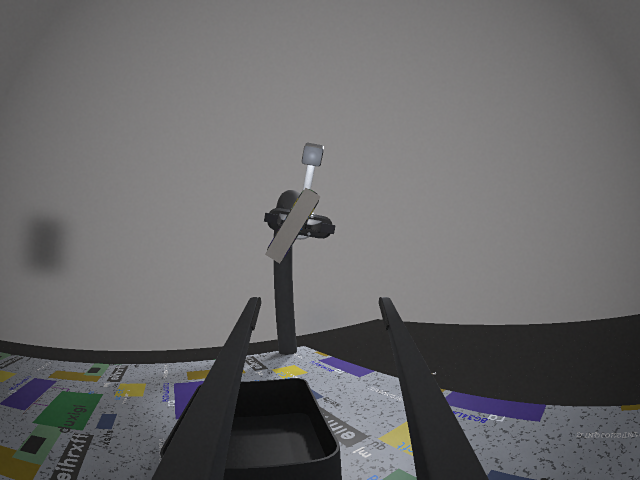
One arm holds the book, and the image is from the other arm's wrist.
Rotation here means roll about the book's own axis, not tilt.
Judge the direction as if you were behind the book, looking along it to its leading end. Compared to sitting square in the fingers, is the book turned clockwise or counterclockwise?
counterclockwise
